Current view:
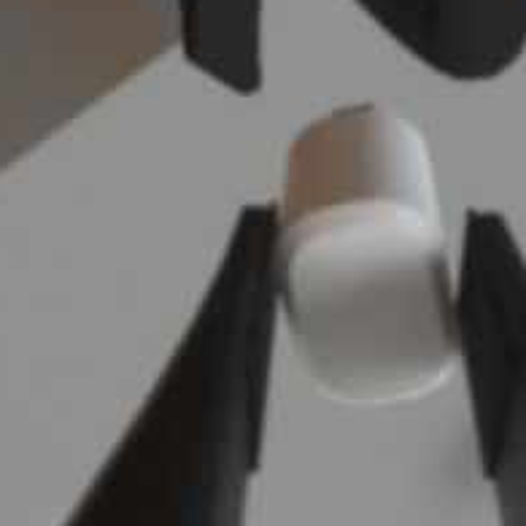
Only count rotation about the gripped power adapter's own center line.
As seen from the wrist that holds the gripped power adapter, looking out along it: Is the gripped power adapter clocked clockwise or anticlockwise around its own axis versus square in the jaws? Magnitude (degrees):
anticlockwise, 14.9°

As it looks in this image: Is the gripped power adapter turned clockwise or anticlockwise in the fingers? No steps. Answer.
anticlockwise

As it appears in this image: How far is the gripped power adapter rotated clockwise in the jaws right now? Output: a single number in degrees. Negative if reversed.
-14.9

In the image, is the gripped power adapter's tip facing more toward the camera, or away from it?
away

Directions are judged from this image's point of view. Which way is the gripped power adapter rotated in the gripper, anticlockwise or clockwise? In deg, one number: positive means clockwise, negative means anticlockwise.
-14.9
